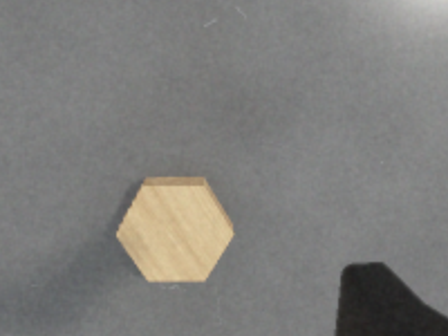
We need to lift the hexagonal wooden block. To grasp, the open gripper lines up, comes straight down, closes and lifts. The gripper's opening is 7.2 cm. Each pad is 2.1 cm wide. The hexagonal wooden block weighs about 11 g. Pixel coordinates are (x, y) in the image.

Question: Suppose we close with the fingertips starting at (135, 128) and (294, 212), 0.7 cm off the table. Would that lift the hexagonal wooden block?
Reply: No
